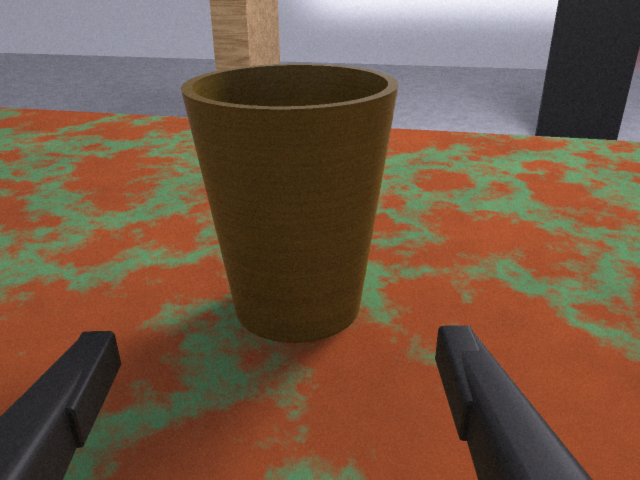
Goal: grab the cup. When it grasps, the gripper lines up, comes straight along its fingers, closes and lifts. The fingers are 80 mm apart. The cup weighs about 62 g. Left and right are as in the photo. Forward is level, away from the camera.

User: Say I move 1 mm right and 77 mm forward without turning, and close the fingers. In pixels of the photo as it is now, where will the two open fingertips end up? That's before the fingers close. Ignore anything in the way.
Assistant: (187, 219) and (400, 216)

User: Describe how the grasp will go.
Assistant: It's held firmly, and lifts cleanly.
